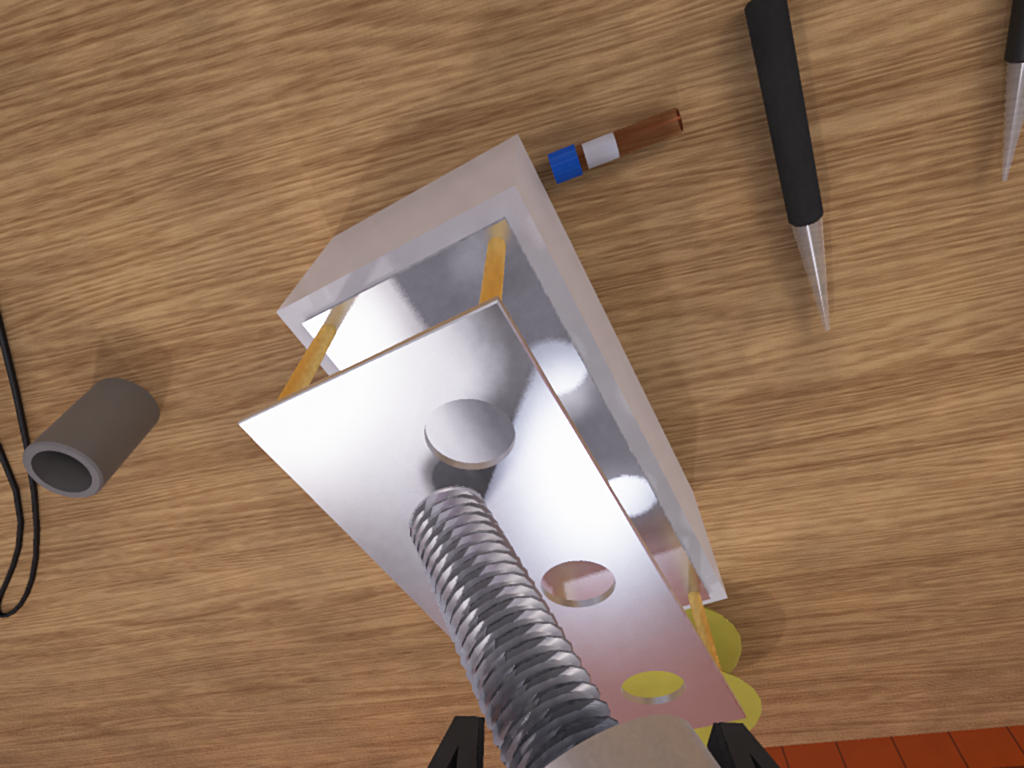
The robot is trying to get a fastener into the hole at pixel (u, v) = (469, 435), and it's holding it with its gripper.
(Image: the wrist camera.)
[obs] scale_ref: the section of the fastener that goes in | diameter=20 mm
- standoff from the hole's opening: 5 mm
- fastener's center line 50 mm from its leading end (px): (537, 696)
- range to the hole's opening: 13.6 cm
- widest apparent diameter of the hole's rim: 92 px
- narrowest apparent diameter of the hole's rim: 70 px

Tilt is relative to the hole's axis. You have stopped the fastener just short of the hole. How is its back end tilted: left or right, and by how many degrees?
Right, 24°

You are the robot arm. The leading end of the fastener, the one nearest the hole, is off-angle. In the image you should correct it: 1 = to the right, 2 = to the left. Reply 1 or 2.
1
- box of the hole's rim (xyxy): [424, 398, 515, 469]
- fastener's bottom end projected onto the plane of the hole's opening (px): (448, 500)

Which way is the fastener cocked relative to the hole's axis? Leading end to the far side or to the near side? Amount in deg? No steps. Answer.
far side, 9°

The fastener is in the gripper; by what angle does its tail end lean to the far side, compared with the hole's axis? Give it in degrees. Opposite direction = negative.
-9
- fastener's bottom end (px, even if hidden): (446, 516)
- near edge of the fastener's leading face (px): (448, 486)

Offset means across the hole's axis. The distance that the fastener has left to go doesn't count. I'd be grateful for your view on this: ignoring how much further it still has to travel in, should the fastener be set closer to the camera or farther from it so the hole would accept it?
closer

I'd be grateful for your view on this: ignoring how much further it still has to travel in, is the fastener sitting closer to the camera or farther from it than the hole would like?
farther
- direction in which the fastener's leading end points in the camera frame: [-0.40, -0.45, 0.80]
